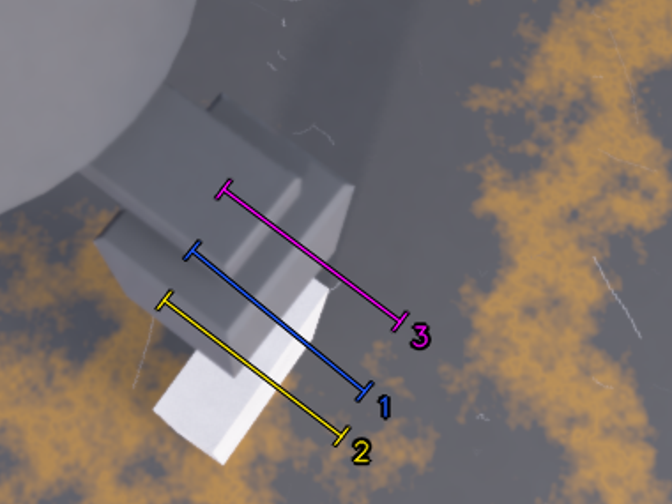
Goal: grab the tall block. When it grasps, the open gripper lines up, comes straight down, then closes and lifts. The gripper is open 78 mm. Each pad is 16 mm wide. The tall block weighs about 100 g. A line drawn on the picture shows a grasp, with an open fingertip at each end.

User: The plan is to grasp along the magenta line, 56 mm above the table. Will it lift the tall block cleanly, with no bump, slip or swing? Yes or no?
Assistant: No
